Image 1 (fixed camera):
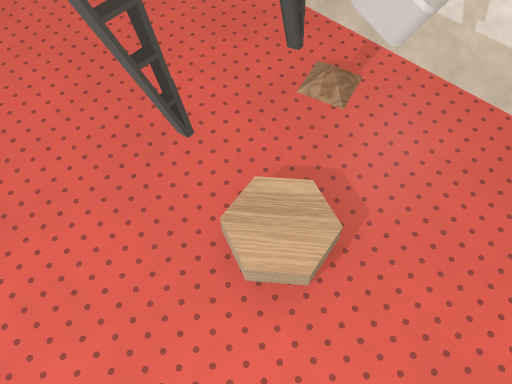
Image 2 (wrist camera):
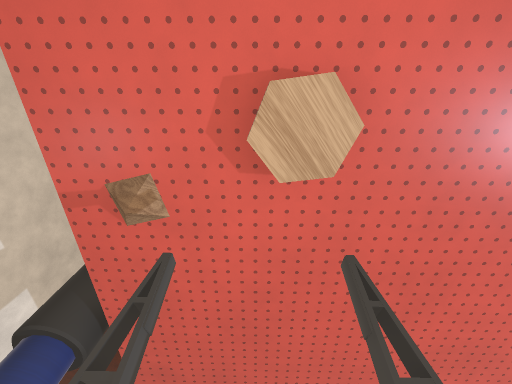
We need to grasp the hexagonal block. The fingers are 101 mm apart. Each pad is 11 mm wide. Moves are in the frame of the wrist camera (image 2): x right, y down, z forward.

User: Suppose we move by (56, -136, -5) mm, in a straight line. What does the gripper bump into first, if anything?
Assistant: Nothing

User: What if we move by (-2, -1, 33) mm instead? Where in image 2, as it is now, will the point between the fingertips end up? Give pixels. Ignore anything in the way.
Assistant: (254, 244)

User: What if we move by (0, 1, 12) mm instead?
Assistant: (257, 254)

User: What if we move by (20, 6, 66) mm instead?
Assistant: (279, 243)
